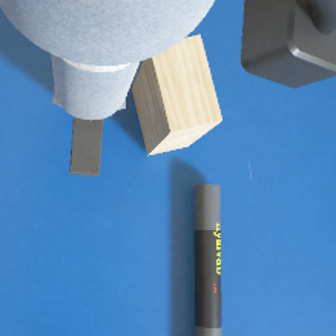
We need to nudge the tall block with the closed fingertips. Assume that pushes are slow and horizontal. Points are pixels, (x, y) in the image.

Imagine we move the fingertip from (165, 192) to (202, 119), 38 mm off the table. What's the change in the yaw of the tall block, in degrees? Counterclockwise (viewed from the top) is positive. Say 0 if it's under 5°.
25

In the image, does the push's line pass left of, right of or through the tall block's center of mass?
Right of it

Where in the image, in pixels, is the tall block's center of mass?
(171, 102)

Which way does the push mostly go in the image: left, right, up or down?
up
